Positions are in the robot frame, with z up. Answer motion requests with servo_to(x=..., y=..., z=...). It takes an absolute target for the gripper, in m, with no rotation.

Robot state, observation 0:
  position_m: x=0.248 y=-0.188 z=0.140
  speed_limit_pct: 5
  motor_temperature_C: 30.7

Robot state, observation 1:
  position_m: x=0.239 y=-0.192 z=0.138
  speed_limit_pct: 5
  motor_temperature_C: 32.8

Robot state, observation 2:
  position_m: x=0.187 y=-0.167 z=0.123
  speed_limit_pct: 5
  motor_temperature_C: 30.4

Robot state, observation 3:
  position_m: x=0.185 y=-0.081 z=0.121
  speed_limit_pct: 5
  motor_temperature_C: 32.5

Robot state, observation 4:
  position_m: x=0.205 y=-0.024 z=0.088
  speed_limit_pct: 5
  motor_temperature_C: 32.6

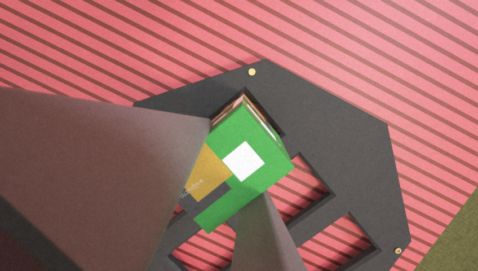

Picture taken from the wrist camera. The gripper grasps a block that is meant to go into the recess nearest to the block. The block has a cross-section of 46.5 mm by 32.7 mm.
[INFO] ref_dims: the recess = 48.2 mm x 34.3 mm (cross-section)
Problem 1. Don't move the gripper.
servo_to(x=0.205, y=-0.024, z=0.088)

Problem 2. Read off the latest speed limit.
5%

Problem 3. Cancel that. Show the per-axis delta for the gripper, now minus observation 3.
x=0.020 y=0.057 z=-0.033
